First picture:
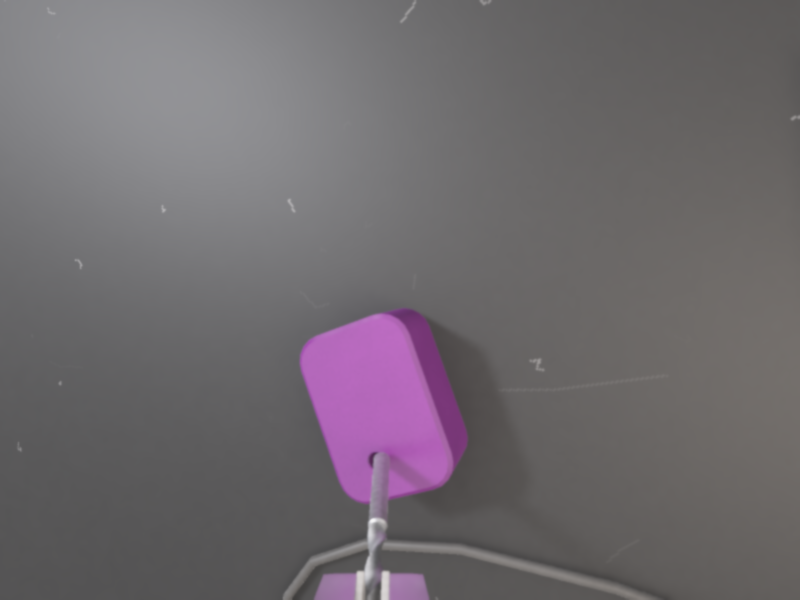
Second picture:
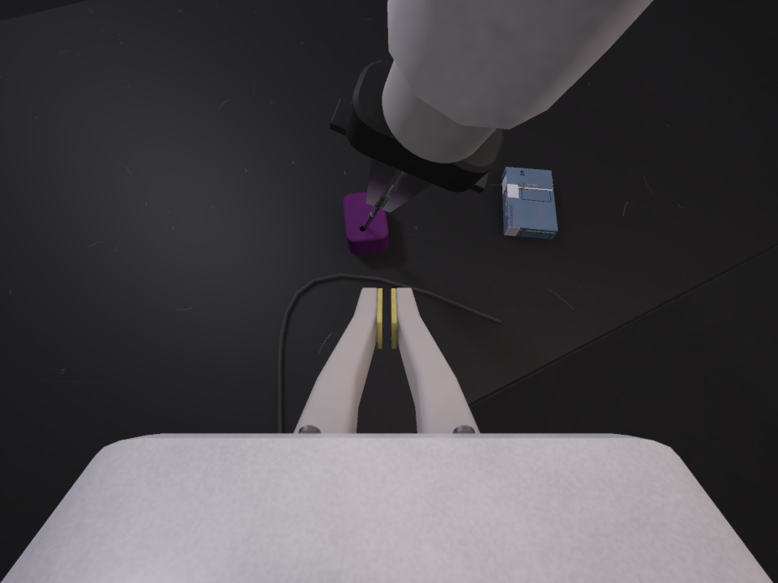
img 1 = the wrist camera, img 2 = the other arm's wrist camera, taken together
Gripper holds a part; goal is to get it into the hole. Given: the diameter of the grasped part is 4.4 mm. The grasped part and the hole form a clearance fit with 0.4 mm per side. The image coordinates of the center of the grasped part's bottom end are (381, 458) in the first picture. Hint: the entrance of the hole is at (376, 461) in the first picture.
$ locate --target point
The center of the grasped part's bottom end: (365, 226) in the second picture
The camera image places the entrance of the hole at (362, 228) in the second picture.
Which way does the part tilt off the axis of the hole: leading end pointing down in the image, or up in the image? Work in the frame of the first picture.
Up
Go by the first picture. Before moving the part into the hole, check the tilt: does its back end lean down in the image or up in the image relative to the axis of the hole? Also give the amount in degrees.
12° down
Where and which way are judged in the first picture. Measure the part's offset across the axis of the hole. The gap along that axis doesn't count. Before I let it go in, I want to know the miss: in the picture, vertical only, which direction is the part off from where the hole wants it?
Up
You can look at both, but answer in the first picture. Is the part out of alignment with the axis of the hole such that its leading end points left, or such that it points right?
Left
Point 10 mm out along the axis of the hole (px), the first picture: (363, 475)
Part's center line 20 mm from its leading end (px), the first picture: (379, 504)
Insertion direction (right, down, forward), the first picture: [0.31, -0.06, 0.95]
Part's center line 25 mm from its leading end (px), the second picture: (372, 215)
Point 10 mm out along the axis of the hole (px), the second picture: (361, 221)
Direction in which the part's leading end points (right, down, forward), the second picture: [-0.26, 0.16, 0.95]
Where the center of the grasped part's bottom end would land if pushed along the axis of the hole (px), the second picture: (365, 227)
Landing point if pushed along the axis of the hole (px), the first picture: (384, 456)
